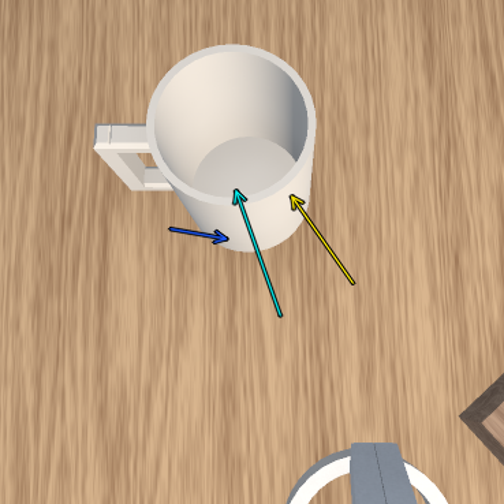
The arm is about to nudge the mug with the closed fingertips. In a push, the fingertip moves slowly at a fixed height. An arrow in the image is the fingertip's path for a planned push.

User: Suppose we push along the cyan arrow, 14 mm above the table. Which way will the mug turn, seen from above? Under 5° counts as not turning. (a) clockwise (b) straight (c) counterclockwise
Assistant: b
